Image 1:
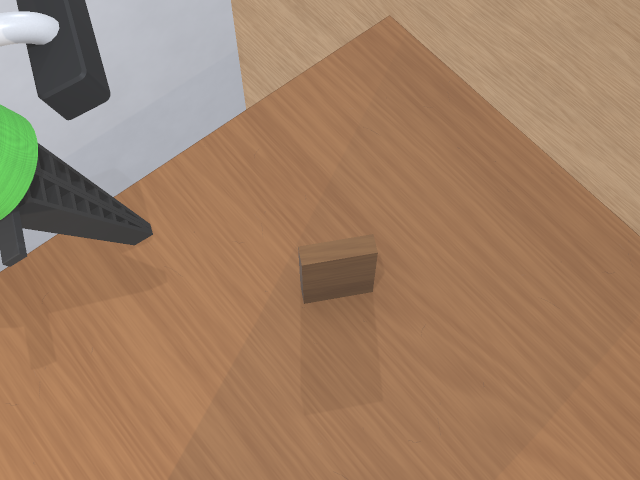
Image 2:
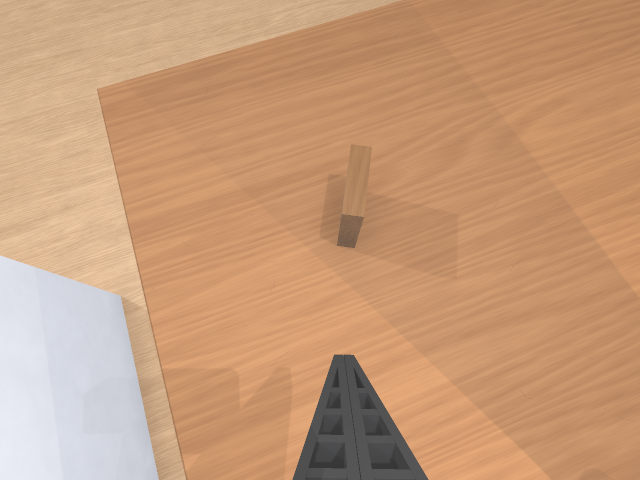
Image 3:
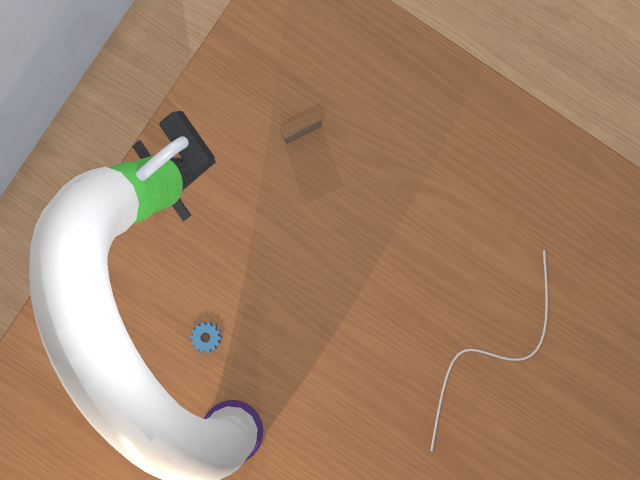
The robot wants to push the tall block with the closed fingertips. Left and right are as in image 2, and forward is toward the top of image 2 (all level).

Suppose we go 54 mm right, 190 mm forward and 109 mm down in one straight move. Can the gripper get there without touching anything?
Yes.
